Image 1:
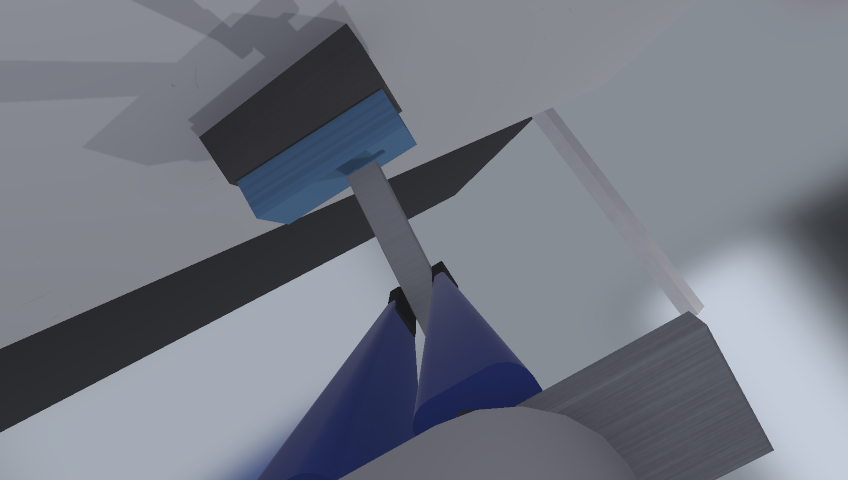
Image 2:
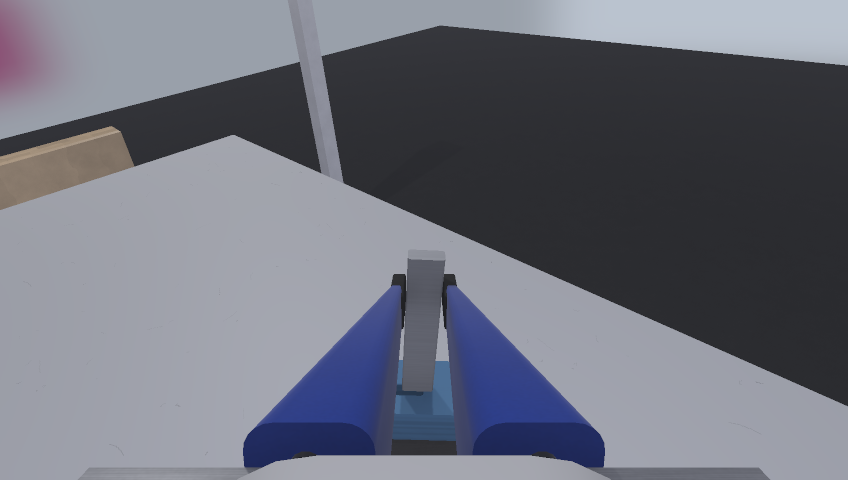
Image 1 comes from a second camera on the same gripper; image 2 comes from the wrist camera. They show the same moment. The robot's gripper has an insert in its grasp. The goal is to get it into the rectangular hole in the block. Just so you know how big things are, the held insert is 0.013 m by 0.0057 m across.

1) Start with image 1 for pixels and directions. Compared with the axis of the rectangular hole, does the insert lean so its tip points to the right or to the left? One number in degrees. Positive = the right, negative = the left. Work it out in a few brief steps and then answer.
Tip at (362, 170)
50 mm back along its center line: (421, 287)
If it were straight, that would be at (429, 283)
The difference has a component of 8.1 px to the left
At about 2.71 px/mm, that's 8.1 / 2.71 = 3.0 mm
Its rear end leans asin(3.0 / 50) = 3° that way, so its tip points to the right
=> 3

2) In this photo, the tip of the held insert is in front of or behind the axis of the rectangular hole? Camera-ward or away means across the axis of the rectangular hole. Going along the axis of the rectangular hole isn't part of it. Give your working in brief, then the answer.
Image 1: tip at (362, 170), rectangular hole at (369, 160)
Image 2: tip at (417, 385), rectangular hole at (407, 389)
Let g be the gap along the axis, d the offset away from image 1's camera, and s the offset to the right in image 1
s ≈ -4.1 mm
In image 1 it looks 2.2 mm out along the axis: 0.96 g + 0.28 d = 2.2
In image 2 it looks 1.4 mm out along the axis: 0.68 g + 0.72 d + 0.14 s = 1.4
Solving: g = 2.1 mm, d = 0.8 mm
=> Behind

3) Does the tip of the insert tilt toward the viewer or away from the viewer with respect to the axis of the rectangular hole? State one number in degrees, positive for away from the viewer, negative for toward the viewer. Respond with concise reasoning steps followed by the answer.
If it were straight, the insert would be seen about 74° from end-on
It's seen about 72° from end-on
Its rear end leans 74 - 72 = 2° toward the viewer, so its tip points away from the viewer
=> 2

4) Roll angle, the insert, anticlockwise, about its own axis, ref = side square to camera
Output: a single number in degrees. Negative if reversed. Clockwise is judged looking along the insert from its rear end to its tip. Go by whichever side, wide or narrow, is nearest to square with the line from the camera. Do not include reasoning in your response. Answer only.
10
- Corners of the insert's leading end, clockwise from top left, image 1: (345, 177), (375, 160), (379, 163), (350, 180)
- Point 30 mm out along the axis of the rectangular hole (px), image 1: (408, 227)
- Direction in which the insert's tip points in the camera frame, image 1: [-0.45, -0.88, 0.15]
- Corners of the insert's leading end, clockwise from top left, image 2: (402, 379), (432, 381), (432, 391), (401, 390)
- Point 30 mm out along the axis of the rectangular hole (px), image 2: (406, 336)
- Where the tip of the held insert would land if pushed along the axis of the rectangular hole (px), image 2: (417, 389)
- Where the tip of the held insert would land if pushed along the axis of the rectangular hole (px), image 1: (360, 166)
